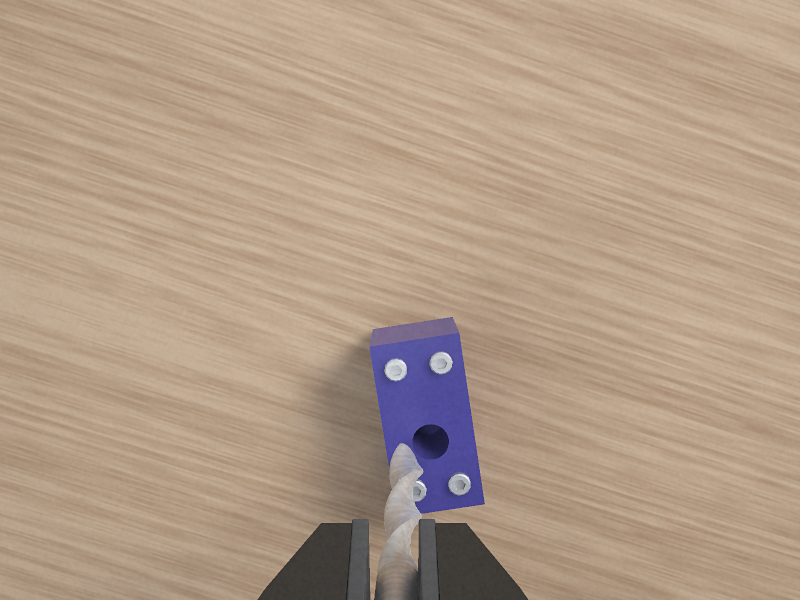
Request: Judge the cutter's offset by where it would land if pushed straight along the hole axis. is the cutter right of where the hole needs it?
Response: no
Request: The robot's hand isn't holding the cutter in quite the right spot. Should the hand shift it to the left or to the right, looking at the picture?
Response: It should shift it to the right.
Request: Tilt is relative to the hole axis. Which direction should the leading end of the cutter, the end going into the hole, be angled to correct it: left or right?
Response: left
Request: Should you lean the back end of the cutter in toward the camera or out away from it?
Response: toward
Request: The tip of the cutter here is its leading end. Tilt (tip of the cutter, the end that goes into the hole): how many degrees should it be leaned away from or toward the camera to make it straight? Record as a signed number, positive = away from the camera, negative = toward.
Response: 7.9°
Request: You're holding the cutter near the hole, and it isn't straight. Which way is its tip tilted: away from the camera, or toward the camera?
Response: toward
